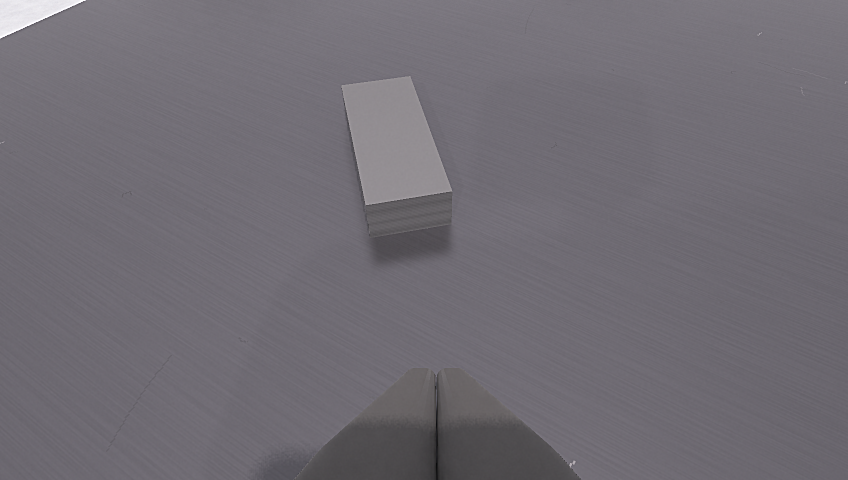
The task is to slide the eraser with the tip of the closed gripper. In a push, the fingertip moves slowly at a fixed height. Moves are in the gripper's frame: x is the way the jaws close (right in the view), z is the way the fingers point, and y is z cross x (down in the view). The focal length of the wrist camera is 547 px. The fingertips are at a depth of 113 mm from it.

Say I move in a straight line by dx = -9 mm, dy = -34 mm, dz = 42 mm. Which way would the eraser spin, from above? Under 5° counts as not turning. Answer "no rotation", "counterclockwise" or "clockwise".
no rotation

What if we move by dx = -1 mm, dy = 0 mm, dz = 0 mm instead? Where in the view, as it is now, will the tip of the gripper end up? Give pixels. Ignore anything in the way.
(429, 389)
